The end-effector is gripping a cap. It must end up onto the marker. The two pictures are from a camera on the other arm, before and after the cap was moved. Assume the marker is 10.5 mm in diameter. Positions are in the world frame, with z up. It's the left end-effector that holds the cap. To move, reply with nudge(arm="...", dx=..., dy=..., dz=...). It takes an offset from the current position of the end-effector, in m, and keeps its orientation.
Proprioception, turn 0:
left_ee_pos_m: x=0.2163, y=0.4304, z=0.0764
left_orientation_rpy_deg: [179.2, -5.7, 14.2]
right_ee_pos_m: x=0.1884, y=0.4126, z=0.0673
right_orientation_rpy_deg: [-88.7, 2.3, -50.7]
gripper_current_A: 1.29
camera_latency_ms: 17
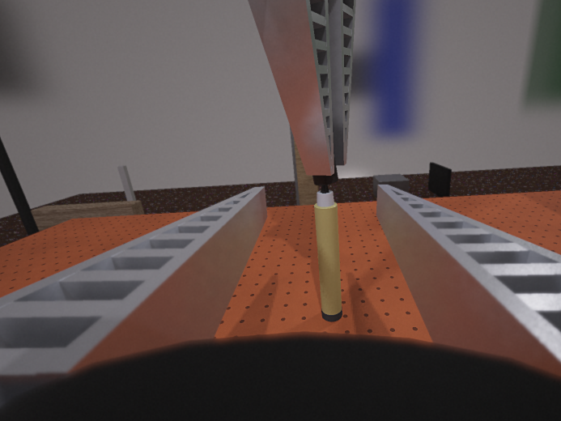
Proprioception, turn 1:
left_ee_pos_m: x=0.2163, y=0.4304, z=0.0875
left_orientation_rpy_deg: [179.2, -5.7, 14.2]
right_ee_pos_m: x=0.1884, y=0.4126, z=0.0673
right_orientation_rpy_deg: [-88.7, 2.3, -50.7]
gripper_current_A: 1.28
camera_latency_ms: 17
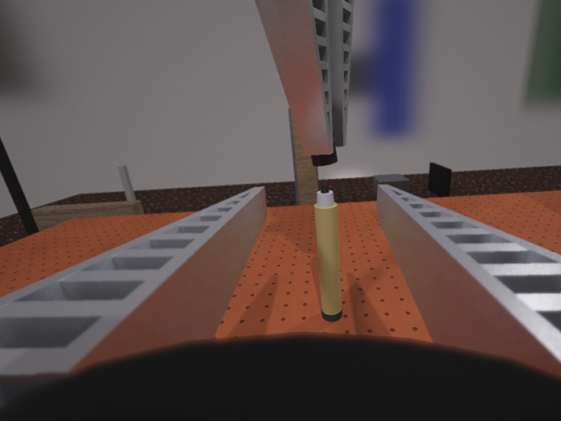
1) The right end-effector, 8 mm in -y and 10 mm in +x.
nudge(arm="right", dx=0.0100, dy=-0.0080, dz=0.0000)
